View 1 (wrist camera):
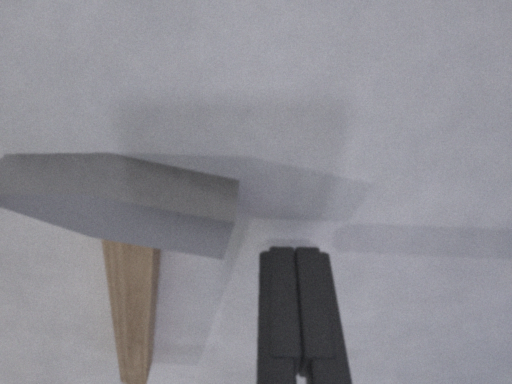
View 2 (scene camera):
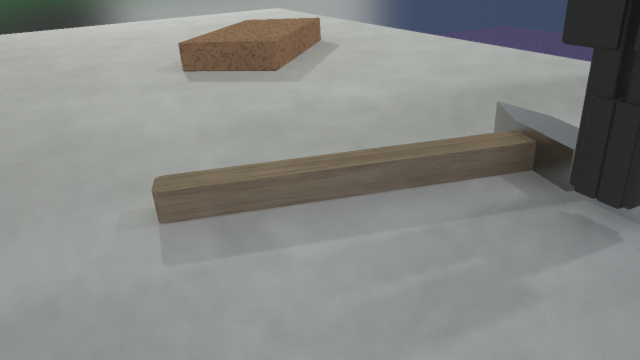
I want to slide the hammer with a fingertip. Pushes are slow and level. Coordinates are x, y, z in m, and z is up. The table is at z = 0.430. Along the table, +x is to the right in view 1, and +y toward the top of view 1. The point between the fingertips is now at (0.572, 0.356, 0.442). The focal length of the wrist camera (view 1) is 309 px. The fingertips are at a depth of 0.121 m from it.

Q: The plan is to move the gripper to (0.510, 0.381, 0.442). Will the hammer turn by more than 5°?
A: Yes
